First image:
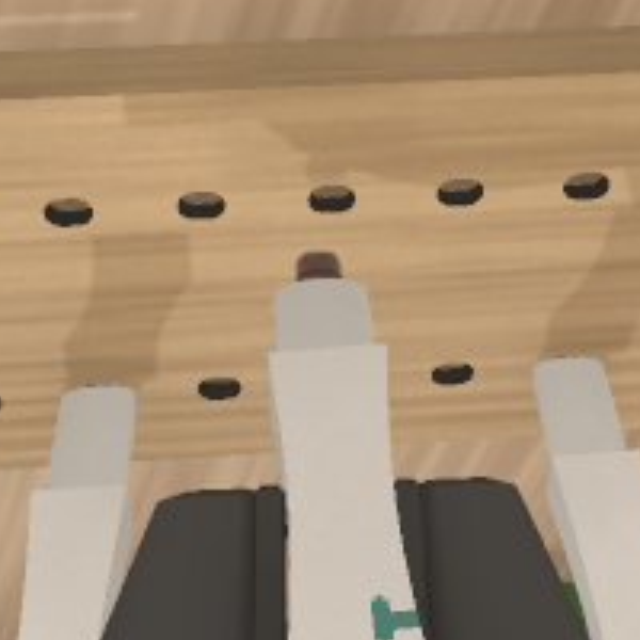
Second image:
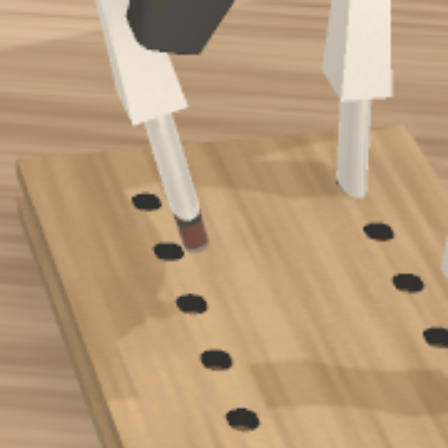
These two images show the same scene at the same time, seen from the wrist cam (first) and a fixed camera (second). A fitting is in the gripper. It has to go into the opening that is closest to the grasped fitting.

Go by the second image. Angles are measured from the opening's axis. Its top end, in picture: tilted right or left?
left
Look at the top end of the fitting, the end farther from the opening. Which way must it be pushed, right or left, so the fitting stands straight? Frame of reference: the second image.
Right
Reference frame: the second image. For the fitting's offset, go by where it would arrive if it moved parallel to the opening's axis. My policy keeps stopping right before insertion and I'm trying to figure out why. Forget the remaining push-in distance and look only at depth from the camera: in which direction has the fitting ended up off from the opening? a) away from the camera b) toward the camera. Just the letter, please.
b
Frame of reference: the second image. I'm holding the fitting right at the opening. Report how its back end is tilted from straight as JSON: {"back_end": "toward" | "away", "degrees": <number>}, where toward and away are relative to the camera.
{"back_end": "toward", "degrees": 2}
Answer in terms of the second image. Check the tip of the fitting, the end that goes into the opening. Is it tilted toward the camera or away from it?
Away from it
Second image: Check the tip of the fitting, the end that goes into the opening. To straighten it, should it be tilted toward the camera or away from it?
Toward the camera
